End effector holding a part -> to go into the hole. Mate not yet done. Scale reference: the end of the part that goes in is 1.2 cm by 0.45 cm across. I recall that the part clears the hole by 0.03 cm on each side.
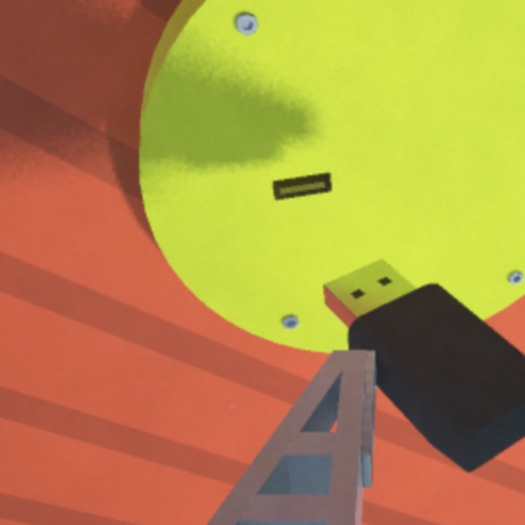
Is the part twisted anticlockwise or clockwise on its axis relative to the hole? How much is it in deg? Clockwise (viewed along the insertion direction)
0°
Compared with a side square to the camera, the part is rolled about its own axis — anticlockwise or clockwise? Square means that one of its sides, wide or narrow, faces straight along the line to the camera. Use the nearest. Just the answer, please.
clockwise
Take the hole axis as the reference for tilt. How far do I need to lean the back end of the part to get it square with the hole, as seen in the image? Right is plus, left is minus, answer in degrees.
-20°
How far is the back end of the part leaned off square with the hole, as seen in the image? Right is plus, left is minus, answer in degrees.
20°
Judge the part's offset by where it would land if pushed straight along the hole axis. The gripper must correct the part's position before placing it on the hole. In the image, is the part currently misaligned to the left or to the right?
To the right
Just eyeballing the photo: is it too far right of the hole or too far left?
It's too far right.
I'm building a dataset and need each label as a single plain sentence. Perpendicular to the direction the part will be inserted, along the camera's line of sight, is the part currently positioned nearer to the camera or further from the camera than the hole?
It is positioned nearer to the camera.
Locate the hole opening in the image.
[302, 186]
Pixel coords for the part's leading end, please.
[353, 280]
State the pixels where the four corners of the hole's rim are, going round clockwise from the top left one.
[271, 180], [330, 171], [332, 191], [274, 201]
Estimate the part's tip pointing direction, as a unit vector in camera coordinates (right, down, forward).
[-0.59, -0.46, 0.67]
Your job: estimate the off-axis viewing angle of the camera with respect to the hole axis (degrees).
33
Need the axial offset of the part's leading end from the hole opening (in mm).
38.3
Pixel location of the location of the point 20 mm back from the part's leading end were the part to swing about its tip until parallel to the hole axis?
[381, 365]
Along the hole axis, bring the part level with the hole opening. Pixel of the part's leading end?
[315, 167]
